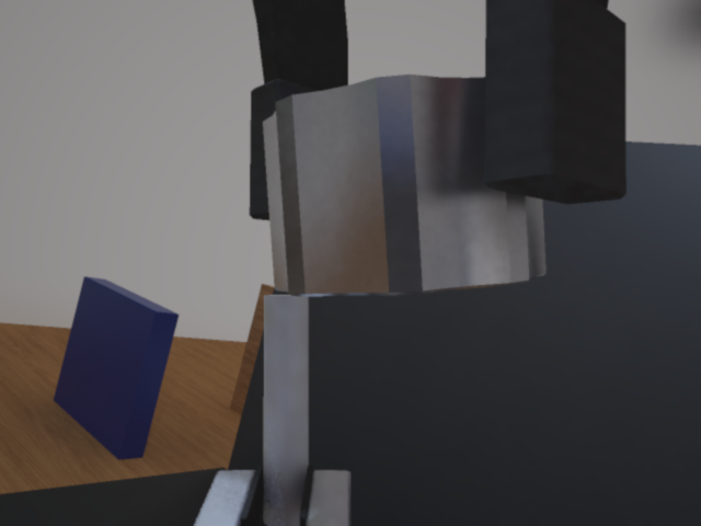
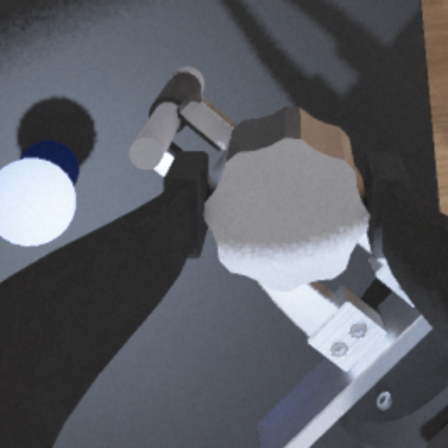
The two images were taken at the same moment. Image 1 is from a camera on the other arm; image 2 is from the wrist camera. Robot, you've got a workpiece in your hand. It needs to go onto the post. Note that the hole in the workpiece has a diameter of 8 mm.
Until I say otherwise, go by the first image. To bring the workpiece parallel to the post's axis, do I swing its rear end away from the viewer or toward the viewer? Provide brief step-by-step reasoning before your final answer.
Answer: If it were straight, the workpiece would be seen about 90° from end-on
It's seen about 86° from end-on
Its rear end leans 90 - 86 = 4° toward the viewer, so its leading end points away from the viewer
=> away

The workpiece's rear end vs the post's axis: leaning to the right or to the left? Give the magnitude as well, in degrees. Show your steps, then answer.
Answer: Leading end at (407, 282)
20 mm back along its center line: (398, 124)
If it were straight, that would be at (407, 126)
The difference has a component of 10.2 px to the left
At about 7.84 px/mm, that's 10.2 / 7.84 = 1.3 mm
Its rear end leans asin(1.3 / 20) = 4° that way, so its leading end points to the right
=> left, 4 deg

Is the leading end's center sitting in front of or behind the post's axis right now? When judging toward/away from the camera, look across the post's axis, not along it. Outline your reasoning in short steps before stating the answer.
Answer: The first image: leading end at (407, 282), post at (286, 295)
The second image: leading end at (287, 178), post at (146, 153)
Let g be the gap along the axis, d the offset away from the first image's camera, and s the offset to the right in the first image
s ≈ 17.8 mm
In the first image it looks 1.6 mm out along the axis: 1.0 g + 0.03 d = 1.6
In the second image it looks 30.3 mm across the axis (right is positive): -0.98 d + 0.2 s = 30.3
Solving: g = 2.4 mm, d = -27.3 mm
=> in front

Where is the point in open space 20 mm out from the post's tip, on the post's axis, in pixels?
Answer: (286, 180)

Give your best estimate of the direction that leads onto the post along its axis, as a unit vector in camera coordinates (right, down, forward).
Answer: [0.00, 1.00, -0.01]

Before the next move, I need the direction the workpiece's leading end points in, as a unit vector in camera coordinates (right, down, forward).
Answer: [0.06, 1.00, 0.05]

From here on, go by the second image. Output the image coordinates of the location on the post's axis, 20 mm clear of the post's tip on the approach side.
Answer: (131, 179)

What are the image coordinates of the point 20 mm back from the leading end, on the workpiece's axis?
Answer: (286, 214)

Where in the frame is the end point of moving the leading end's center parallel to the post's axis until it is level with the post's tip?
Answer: (287, 174)

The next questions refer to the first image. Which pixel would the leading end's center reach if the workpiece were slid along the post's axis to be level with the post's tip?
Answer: (407, 301)

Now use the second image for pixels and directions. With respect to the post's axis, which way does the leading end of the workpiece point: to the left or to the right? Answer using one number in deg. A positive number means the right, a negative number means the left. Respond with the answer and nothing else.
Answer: -1
